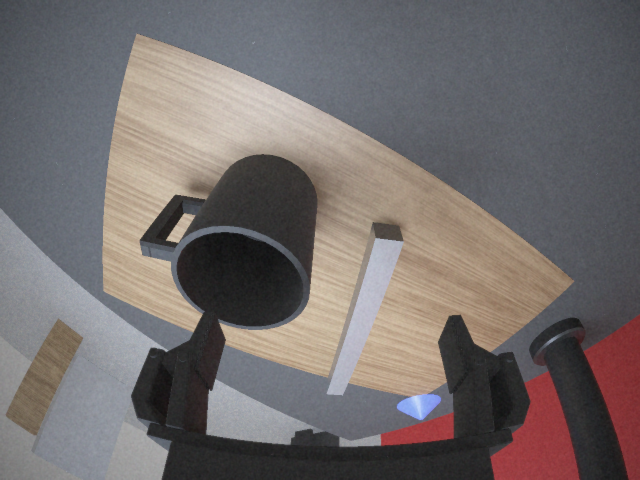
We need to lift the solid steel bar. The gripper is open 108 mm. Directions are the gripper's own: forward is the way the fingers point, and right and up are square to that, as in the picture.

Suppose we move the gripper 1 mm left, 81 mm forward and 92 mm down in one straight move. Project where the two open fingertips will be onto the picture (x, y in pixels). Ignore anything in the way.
(268, 317) and (393, 319)

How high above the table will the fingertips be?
37 mm

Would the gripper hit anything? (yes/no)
yes

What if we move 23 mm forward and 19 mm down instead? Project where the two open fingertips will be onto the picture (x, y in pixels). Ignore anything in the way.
(238, 314) and (425, 316)

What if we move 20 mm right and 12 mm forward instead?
(264, 310) and (472, 308)

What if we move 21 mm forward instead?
(231, 295) and (433, 297)

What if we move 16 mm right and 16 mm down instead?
(257, 347) and (461, 345)

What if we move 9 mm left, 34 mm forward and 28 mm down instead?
(231, 310) and (405, 313)

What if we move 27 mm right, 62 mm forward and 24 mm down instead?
(292, 277) and (449, 277)

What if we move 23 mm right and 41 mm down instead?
(277, 371) and (460, 368)

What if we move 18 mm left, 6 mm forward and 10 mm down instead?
(198, 326) and (403, 332)
